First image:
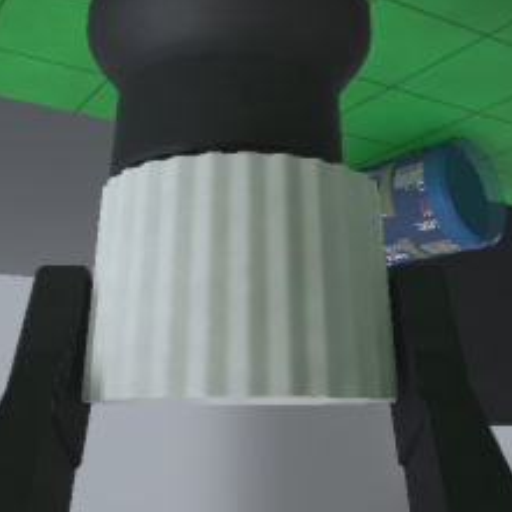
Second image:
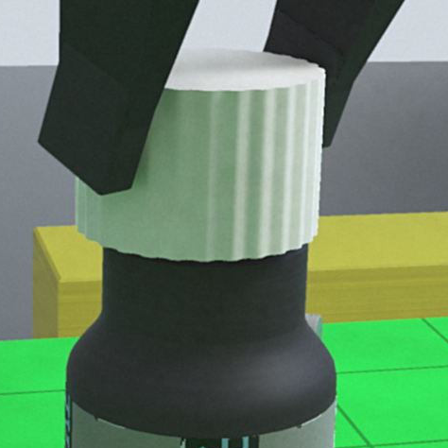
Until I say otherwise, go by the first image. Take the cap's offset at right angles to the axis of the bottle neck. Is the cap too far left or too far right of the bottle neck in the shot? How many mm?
Right, 2.3 mm

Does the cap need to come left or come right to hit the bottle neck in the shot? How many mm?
Left, 2.3 mm

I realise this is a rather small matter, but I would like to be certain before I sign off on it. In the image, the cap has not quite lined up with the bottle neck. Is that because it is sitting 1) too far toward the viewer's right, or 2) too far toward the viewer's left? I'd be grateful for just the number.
1
